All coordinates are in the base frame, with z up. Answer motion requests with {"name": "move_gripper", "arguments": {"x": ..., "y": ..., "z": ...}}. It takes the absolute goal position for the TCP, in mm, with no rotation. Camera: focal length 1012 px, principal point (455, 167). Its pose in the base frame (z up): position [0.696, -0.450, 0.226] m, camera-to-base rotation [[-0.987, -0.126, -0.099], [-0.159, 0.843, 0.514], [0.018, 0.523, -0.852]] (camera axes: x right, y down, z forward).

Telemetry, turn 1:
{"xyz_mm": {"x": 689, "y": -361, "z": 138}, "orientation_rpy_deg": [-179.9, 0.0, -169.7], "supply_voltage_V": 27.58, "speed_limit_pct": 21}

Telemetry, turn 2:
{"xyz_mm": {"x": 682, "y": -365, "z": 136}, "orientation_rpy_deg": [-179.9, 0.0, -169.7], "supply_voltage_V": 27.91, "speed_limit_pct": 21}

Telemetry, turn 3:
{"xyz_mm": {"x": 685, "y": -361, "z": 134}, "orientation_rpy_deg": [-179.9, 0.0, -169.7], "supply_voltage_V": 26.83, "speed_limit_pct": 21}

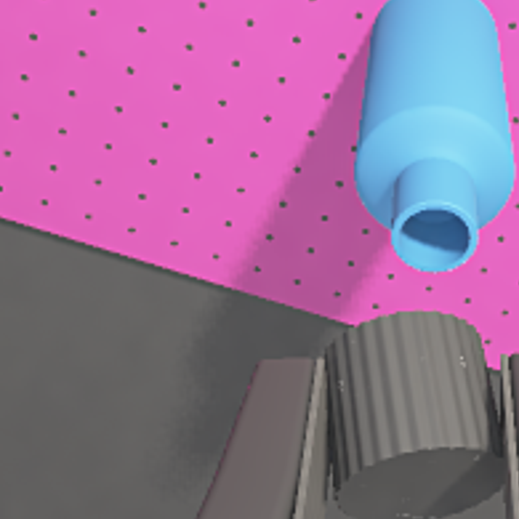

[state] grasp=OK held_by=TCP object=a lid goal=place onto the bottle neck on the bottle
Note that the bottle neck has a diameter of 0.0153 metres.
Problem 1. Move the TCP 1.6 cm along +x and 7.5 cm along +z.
{"name": "move_gripper", "arguments": {"x": 701, "y": -361, "z": 209}}
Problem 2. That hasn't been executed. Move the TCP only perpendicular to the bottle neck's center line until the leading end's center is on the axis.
{"name": "move_gripper", "arguments": {"x": 679, "y": -347, "z": 134}}
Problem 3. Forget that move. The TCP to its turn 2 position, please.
{"name": "move_gripper", "arguments": {"x": 682, "y": -365, "z": 136}}
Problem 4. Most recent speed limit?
21%
